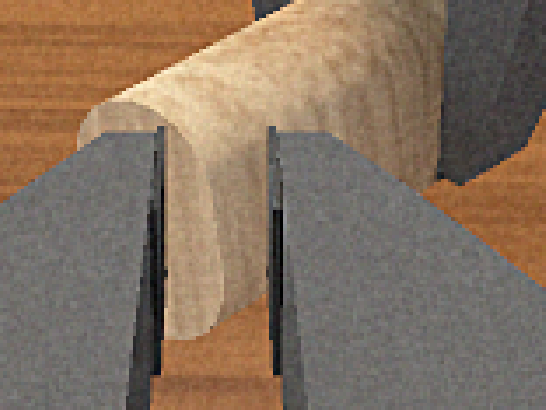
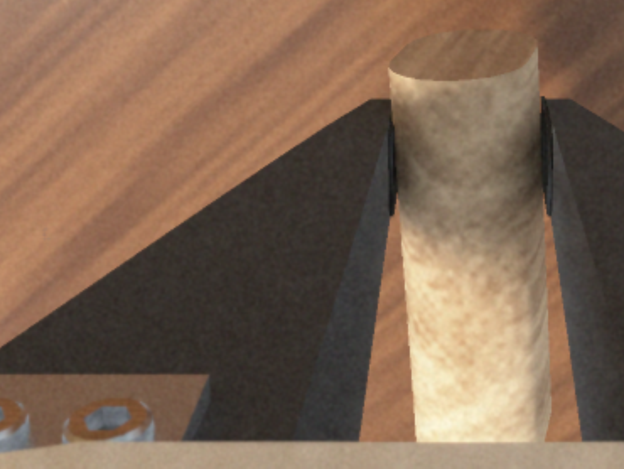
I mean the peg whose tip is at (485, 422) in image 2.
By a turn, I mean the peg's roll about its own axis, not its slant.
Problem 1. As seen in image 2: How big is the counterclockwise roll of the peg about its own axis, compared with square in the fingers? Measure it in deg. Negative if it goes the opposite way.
-12
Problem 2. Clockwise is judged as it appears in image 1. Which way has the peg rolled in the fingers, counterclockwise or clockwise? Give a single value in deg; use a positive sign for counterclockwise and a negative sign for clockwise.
12
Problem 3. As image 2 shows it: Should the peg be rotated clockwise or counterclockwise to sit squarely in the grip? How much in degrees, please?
counterclockwise, 12°
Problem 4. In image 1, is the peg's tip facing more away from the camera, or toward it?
toward
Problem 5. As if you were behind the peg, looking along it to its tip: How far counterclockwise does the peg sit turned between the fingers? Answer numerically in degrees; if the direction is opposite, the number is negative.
-12
